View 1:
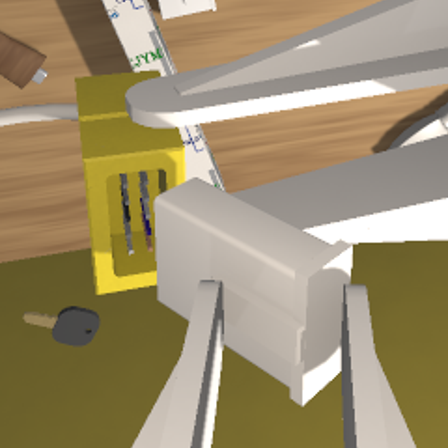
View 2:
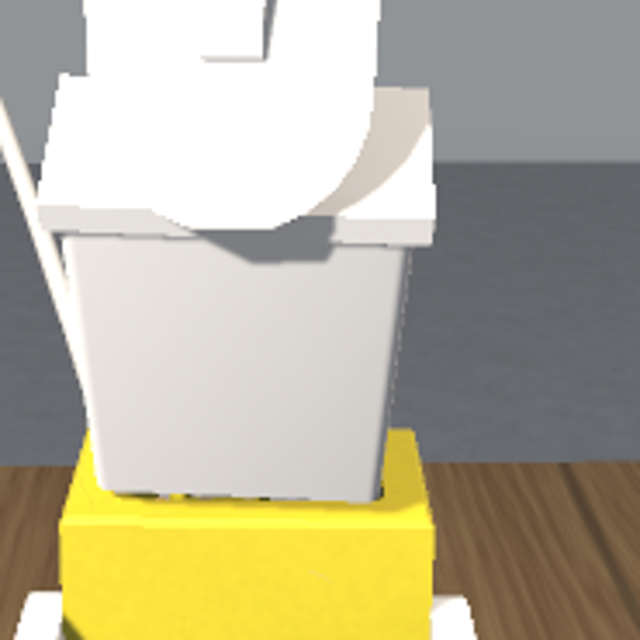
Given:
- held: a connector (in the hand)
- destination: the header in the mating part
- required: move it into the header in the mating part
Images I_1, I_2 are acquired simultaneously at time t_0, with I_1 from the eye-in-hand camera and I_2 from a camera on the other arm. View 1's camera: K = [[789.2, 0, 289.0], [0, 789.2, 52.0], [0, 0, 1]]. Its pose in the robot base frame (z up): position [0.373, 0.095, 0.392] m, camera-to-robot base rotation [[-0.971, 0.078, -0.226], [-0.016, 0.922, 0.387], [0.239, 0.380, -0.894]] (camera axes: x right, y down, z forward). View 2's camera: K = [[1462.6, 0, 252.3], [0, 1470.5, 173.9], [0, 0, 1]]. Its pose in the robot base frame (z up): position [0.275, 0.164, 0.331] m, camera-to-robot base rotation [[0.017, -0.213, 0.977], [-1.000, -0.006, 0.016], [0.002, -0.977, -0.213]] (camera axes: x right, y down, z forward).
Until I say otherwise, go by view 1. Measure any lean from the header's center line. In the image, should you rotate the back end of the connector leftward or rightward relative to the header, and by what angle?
Leftward, 33°

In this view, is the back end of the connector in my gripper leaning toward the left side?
No

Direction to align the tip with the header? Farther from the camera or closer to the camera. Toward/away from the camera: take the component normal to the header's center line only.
Closer

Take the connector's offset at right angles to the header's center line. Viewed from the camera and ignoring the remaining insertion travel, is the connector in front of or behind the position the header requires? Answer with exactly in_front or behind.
behind

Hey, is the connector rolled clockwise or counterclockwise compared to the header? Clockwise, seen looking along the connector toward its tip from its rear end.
Clockwise

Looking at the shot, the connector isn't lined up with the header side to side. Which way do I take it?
Left

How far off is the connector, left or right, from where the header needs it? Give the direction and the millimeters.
5 mm right

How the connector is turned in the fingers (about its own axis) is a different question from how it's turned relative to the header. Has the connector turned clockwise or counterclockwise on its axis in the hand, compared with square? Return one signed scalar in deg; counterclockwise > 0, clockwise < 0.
-1
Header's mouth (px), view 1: [139, 224]
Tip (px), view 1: [176, 238]
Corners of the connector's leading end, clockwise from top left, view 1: [152, 196], [197, 174], [198, 276], [156, 302]
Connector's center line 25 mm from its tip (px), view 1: [308, 314]
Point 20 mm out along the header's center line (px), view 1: [156, 312]
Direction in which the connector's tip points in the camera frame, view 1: [-0.76, -0.25, 0.60]
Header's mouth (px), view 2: [248, 470]
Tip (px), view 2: [240, 440]
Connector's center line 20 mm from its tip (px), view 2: [240, 246]
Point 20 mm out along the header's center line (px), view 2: [249, 189]
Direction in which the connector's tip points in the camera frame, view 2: [0.00, 0.67, 0.74]
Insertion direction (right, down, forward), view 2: [0.00, 0.97, 0.25]
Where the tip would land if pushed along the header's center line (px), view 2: [240, 503]
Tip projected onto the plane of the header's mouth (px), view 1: [172, 221]
